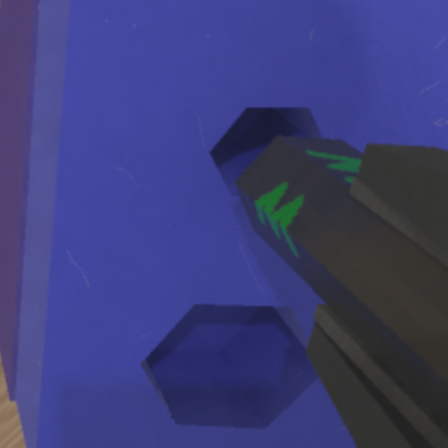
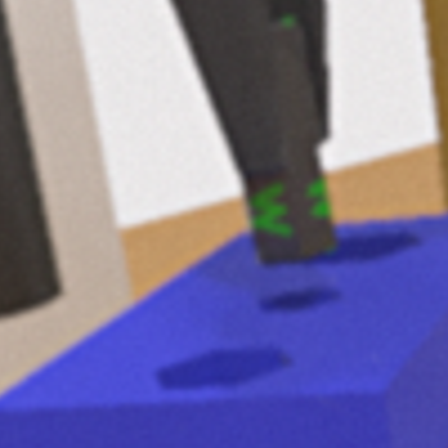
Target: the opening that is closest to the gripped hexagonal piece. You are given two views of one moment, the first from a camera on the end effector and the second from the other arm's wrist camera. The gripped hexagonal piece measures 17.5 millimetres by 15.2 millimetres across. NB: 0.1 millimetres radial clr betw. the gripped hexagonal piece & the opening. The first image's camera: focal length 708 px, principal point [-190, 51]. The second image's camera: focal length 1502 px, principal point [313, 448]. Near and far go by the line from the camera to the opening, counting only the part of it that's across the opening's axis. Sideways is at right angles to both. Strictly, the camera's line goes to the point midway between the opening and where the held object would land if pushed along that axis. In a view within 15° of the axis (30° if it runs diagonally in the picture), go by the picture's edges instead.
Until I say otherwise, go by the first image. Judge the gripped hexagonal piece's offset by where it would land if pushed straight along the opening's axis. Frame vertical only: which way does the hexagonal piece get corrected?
Toward the top
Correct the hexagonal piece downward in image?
No
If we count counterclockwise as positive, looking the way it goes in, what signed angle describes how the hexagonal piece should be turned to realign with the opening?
4°
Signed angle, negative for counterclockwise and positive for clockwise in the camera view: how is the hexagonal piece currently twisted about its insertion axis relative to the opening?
4°
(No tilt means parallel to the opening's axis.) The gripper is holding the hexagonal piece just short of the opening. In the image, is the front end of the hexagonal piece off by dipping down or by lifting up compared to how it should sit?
down
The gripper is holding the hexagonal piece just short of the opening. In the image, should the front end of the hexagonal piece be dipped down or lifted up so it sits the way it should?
up
